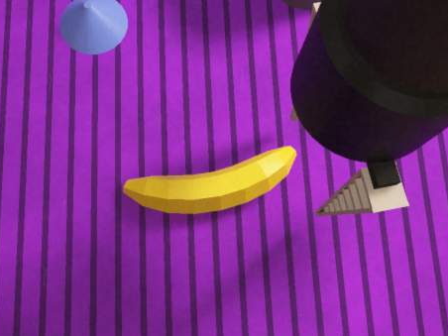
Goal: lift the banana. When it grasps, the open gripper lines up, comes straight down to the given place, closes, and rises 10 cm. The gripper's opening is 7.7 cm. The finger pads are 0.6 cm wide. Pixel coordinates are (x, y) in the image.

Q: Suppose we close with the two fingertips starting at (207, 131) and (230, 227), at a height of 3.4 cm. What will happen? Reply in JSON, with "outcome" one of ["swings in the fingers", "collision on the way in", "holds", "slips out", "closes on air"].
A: {"outcome": "closes on air"}
